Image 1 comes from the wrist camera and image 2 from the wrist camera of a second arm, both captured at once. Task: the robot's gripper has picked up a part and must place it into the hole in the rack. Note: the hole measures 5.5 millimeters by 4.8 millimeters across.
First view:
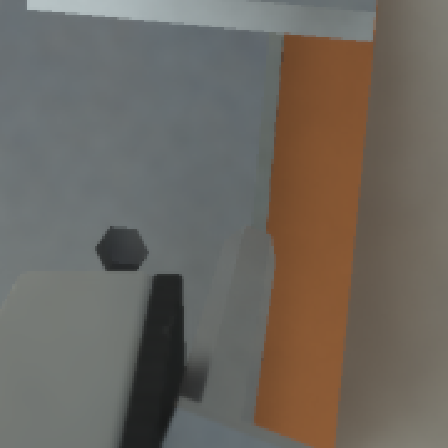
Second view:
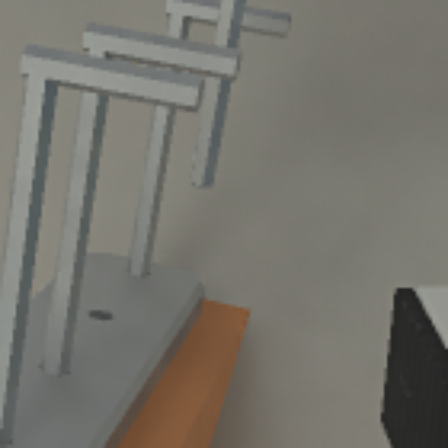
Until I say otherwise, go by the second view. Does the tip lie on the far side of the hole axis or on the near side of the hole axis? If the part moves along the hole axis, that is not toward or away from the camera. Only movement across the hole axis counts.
far side
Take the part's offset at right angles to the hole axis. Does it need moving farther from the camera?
No.
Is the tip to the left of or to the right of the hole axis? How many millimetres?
14.5 mm right
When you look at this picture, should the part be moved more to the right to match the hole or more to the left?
left
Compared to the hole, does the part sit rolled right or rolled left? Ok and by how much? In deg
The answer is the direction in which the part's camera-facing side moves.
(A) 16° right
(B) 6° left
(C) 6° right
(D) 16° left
D
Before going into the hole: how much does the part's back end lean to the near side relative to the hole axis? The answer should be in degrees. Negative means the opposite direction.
0
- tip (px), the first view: (249, 251)
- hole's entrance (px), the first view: (121, 251)
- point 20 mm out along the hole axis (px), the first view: (98, 290)
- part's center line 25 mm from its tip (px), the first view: (236, 311)
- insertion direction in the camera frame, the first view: [0.00, -0.19, 0.98]
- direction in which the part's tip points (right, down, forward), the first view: [0.00, -0.19, 0.98]
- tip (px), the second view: (201, 184)
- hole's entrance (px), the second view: (101, 315)
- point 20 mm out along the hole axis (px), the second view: (116, 215)
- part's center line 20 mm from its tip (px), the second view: (219, 77)
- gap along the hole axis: 27.3 mm
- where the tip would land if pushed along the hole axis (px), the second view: (177, 321)
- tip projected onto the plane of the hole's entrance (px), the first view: (260, 203)
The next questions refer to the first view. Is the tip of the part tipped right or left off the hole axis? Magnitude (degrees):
0°
